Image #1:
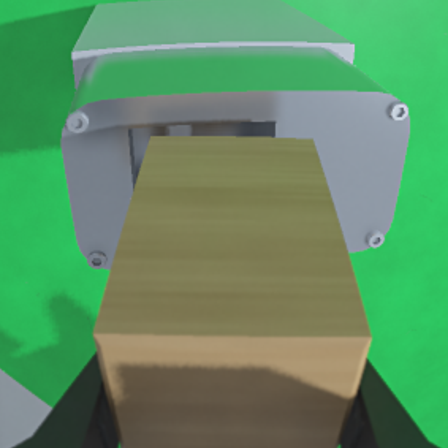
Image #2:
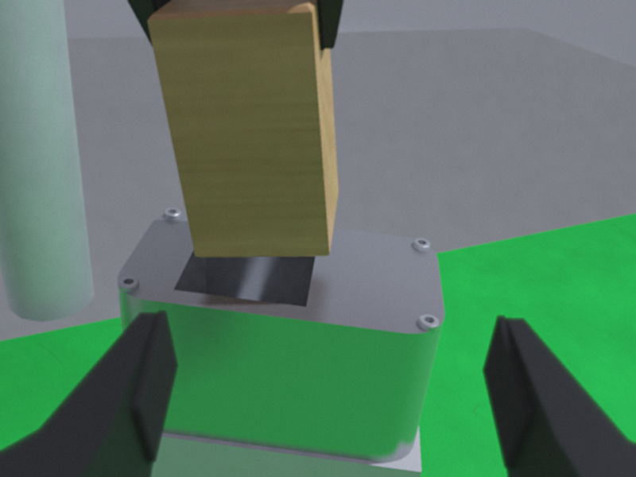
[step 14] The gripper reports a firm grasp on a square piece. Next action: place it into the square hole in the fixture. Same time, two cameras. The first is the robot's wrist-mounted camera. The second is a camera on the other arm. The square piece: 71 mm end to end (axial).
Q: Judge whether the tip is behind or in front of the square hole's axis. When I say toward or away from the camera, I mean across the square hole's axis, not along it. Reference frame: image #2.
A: behind
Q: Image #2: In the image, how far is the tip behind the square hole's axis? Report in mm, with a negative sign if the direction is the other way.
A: 1.7
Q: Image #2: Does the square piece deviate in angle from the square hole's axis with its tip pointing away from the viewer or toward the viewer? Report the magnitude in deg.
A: 0 degrees
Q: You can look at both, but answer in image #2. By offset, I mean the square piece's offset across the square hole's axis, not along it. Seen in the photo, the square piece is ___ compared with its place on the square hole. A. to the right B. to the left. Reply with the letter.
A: A
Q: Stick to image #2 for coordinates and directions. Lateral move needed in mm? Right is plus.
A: -6.1 mm
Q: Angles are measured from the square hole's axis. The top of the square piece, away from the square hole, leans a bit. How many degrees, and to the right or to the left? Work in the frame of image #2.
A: 9° to the left
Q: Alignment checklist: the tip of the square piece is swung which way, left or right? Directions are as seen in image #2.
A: right
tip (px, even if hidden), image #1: (230, 203)
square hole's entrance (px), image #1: (203, 189)
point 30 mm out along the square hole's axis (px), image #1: (217, 246)
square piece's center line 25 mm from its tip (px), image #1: (230, 259)
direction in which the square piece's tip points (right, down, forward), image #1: [0.02, -0.65, 0.76]
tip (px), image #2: (272, 224)
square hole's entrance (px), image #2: (251, 262)
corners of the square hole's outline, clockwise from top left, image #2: (206, 224), (318, 238), (306, 306), (173, 289)
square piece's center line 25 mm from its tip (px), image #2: (263, 153)
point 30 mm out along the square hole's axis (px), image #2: (255, 181)
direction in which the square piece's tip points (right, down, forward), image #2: [0.07, 0.85, 0.52]
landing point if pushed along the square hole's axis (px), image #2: (270, 260)
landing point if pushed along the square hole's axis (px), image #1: (223, 180)
